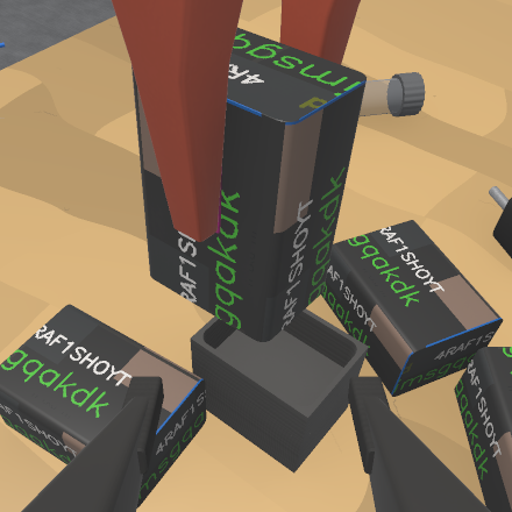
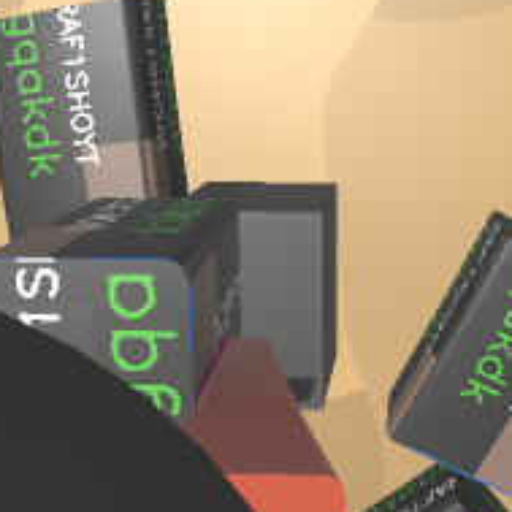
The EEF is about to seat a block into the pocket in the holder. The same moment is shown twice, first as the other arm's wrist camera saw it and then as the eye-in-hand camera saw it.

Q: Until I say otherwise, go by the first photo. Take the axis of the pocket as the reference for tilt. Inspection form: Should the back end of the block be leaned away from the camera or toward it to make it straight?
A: The back end should be leaned 6° toward the camera.
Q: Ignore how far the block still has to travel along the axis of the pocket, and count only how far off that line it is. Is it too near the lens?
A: Yes
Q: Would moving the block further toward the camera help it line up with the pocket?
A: No
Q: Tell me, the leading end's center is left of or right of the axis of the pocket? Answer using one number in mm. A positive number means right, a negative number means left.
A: -14
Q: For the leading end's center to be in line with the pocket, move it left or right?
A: right
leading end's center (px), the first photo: (237, 281)
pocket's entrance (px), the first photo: (280, 342)
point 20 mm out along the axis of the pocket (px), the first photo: (286, 298)
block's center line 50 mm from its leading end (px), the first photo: (247, 88)
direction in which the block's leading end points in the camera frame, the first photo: [-0.07, 0.65, 0.75]
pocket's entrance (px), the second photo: (245, 313)
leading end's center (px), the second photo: (163, 305)
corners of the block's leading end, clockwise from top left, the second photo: (83, 198), (238, 197), (243, 408), (96, 405)
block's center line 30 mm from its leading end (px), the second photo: (126, 356)
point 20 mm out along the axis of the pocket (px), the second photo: (225, 345)
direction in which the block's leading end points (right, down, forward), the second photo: [0.00, -0.17, 0.99]
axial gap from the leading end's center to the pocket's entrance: 28 mm
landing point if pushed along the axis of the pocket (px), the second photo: (199, 266)
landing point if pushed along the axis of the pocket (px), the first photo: (234, 344)
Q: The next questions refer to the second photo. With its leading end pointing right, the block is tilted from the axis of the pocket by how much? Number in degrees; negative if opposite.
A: -6
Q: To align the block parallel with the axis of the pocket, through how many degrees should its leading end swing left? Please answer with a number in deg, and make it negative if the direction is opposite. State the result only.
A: -6
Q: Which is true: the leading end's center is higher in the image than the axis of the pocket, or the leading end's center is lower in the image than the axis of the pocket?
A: higher
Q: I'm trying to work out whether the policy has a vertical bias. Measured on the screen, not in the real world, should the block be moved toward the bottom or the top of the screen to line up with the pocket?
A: Bottom
